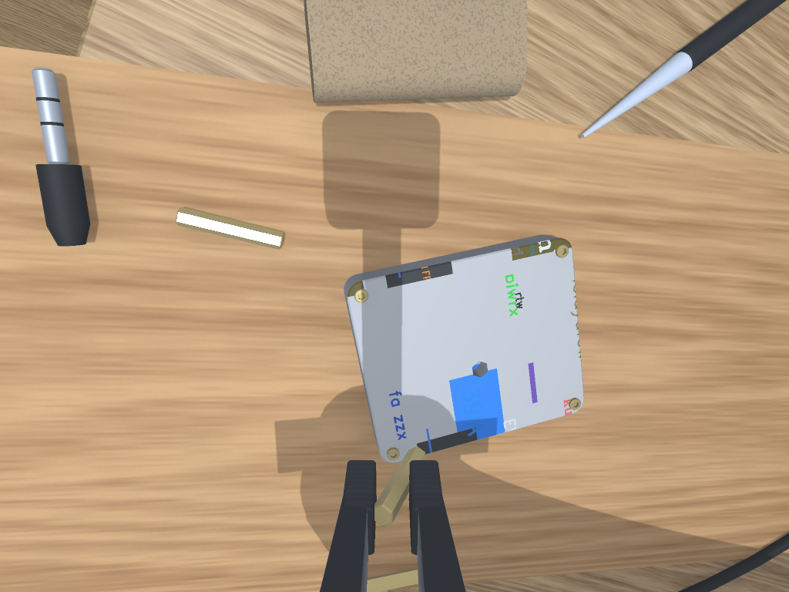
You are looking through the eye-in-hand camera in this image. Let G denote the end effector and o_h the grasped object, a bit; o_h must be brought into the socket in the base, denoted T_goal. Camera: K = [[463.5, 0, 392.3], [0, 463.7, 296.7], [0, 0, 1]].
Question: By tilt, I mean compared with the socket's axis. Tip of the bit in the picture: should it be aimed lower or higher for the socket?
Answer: higher

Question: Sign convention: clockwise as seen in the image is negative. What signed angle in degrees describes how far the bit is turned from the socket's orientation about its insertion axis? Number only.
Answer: -11

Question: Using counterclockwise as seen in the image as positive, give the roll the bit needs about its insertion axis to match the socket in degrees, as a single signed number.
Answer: 11

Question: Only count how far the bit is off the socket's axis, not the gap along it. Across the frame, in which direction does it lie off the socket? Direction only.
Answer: left

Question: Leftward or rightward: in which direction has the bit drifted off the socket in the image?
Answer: Leftward

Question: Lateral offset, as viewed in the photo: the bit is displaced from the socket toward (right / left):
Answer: Left

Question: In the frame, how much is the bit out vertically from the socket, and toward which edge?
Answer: 18.7 mm, toward the bottom edge

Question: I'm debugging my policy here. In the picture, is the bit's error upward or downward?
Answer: Downward

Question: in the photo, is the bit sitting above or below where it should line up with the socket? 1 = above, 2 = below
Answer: 2

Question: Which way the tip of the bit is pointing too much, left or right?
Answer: It points too much to the right.

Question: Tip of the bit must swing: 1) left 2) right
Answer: 1

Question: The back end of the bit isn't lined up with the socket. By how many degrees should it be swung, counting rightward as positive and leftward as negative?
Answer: +29°
